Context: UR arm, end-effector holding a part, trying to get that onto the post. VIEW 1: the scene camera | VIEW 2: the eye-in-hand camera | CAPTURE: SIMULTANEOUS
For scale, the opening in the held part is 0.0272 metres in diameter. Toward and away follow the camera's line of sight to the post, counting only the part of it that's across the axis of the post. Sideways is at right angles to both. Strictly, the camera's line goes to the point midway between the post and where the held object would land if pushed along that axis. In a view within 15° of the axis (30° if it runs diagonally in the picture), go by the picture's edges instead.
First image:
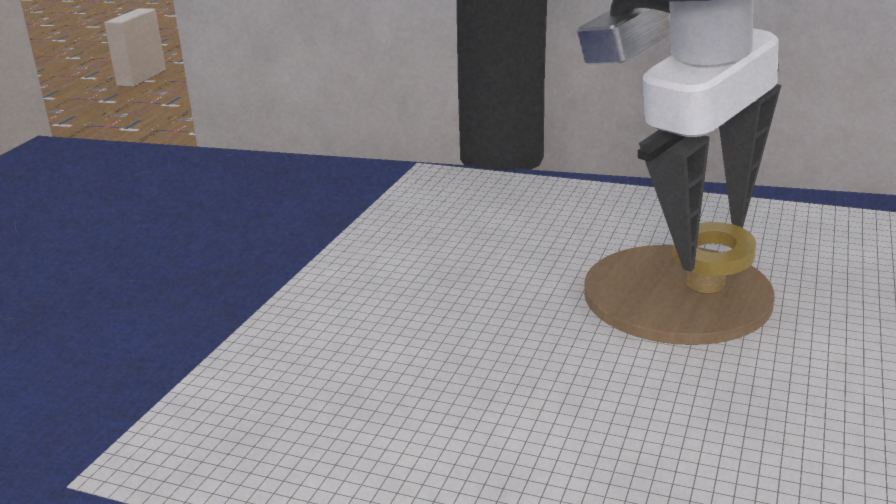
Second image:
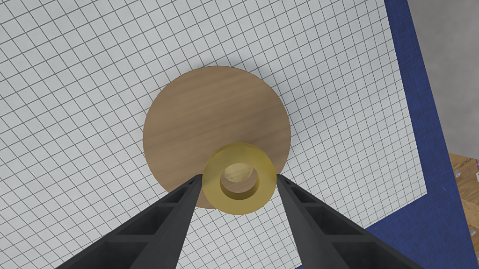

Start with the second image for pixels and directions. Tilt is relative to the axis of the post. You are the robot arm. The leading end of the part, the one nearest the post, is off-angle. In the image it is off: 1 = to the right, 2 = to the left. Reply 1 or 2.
1

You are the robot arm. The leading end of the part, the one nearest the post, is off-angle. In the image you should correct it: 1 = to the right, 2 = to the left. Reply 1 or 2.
2

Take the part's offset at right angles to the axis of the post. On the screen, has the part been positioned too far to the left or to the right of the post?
It has been positioned too far to the left.

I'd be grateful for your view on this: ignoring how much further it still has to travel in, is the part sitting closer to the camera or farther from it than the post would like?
farther

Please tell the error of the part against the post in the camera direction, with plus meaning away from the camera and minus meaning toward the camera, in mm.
+3.9 mm

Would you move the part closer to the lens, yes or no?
Yes
